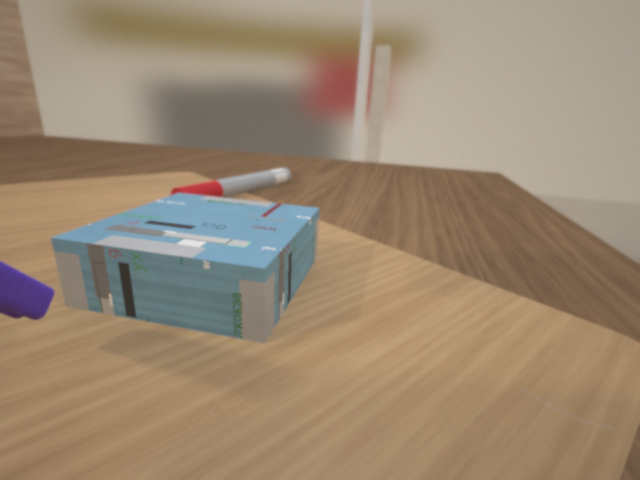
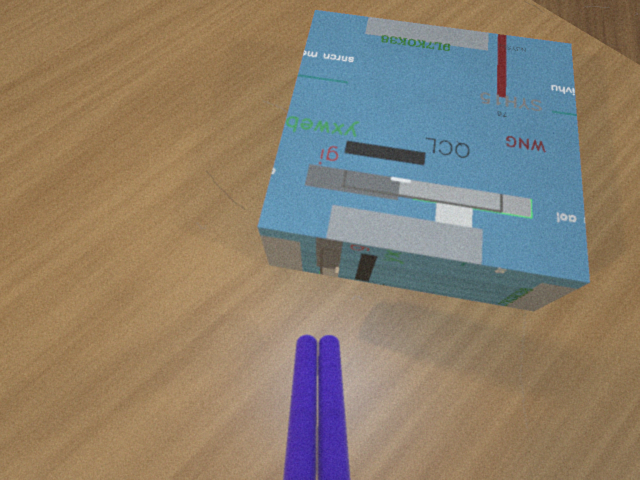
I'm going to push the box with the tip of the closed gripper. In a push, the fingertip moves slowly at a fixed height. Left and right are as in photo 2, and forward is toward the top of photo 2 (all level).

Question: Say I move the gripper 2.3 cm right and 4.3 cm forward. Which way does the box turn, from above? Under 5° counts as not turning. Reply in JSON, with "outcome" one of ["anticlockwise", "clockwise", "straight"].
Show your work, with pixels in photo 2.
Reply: The push goes from (317, 350) to (397, 198).
In photo 2, it goes mostly up.
The center of mass is at (420, 154). Projected to the push's height, it's at (423, 145).
The push's line passes through the center of mass.
Pushing up, through the center of mass, slides it with almost no turn.
Answer: {"outcome": "straight"}
